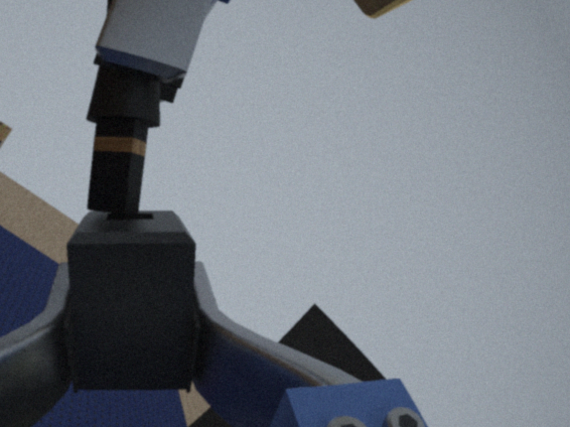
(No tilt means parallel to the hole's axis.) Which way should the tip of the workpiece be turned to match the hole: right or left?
Right

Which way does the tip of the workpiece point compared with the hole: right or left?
Left

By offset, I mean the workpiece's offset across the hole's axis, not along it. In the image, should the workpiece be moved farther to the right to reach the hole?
Yes

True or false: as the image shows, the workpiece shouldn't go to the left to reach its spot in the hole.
True

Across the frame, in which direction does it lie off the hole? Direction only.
left

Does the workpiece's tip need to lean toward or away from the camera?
It needs to lean away from the camera.

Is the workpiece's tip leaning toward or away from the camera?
It's leaning toward the camera.

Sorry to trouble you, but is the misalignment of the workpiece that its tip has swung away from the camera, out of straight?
No
